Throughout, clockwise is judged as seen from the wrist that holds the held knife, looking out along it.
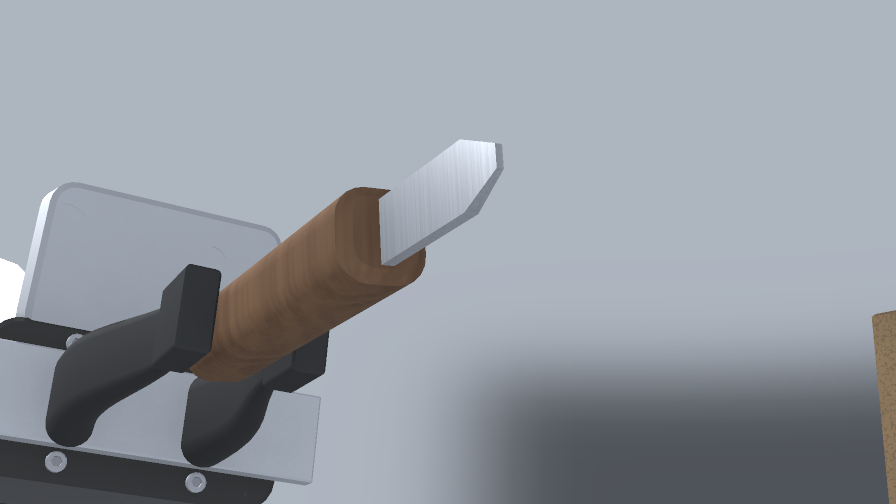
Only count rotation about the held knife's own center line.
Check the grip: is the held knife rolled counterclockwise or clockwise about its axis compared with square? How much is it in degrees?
Clockwise, 8°
